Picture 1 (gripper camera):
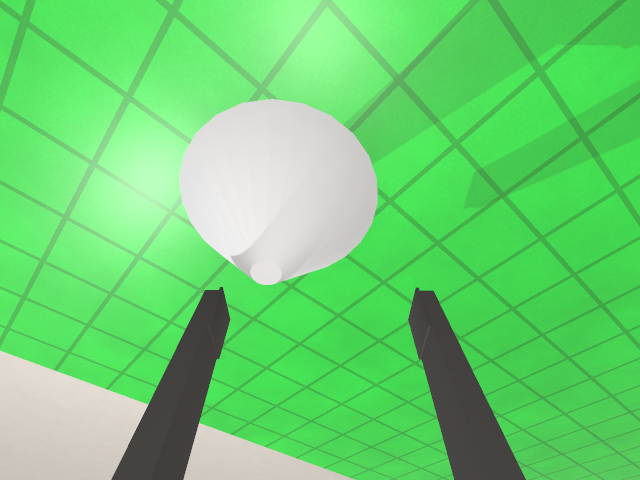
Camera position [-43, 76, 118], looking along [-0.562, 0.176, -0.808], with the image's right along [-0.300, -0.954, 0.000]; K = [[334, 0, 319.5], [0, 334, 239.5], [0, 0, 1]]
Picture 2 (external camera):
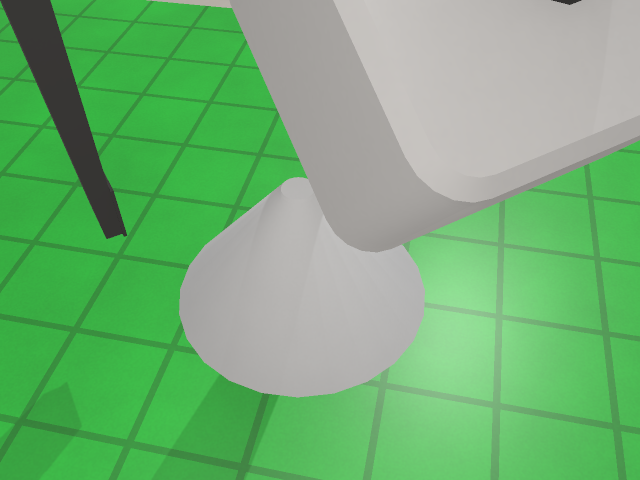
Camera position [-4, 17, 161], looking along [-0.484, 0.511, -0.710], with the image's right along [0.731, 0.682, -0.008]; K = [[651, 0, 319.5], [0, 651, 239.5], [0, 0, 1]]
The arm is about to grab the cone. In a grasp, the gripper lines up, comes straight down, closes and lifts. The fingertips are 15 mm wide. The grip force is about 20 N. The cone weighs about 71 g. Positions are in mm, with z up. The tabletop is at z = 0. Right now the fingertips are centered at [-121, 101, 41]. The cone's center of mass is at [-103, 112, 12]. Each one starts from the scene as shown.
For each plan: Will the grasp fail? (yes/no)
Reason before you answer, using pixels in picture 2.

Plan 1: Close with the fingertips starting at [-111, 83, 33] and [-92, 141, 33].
Open fingertips: [202, 255] and [390, 182]
Their height above the table: 33 mm
Way in: clear.
The fingers overlap it by 10 mm from their tips.
They meet a corner or a slope.
That's too steep for friction to hold.
Answer: yes

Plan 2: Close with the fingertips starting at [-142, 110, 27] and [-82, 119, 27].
Open fingertips: [205, 174] and [368, 250]
Their height above the table: 27 mm
Way in: clear.
The fingers overlap it by 16 mm from their tips.
They meet a corner or a slope.
That's too steep for friction to hold.
Answer: yes
